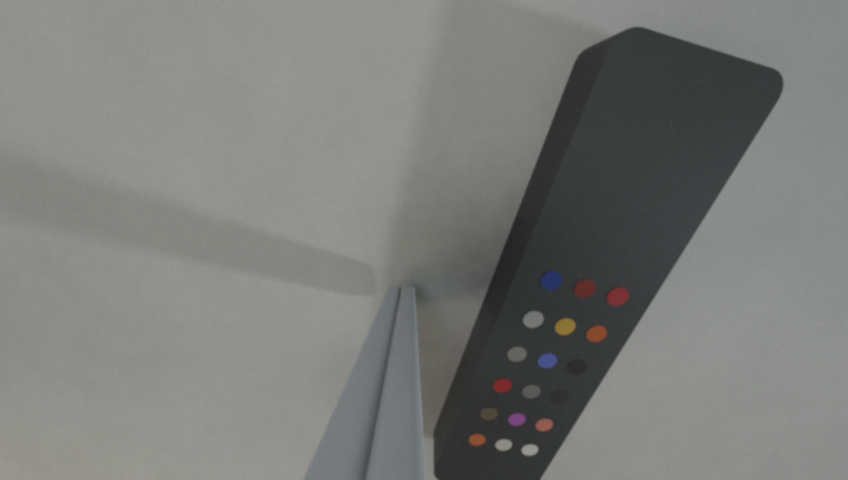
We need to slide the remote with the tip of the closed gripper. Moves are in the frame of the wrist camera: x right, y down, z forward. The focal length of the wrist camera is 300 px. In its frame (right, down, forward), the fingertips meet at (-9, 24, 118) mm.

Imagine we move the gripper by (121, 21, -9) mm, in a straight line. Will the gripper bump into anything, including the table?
Yes.

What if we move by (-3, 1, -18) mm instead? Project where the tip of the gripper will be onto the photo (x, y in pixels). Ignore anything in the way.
(389, 315)
